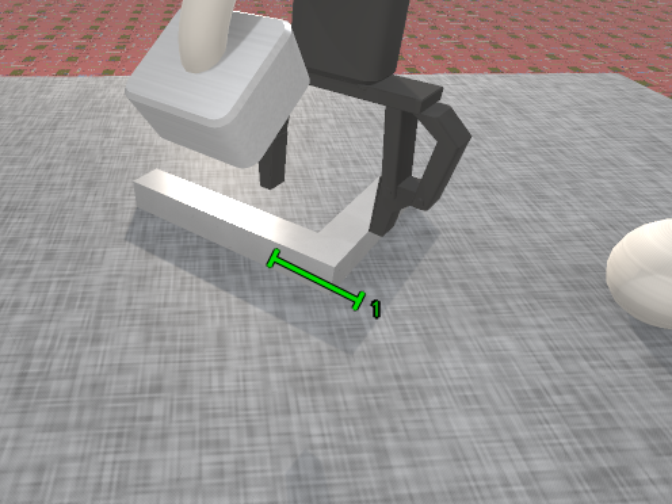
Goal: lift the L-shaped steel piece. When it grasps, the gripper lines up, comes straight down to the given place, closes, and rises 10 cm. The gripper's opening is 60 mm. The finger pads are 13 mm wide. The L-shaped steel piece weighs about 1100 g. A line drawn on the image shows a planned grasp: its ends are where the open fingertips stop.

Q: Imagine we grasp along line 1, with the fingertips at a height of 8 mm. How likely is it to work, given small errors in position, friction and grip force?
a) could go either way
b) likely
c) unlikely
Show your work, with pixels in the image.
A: Open fingertips: [273, 258] and [358, 300]
Way in: a finger hits the L-shaped steel piece at [280, 235].
Answer: c
